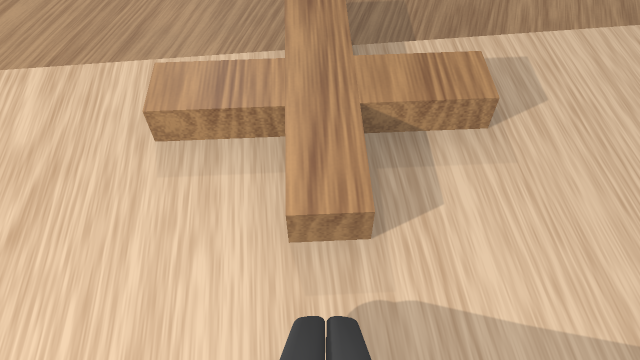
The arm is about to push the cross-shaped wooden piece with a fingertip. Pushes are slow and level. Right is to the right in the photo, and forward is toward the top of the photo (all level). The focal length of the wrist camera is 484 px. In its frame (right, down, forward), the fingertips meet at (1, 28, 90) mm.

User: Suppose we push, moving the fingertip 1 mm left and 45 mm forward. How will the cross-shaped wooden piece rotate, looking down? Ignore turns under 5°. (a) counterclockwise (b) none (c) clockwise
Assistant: b
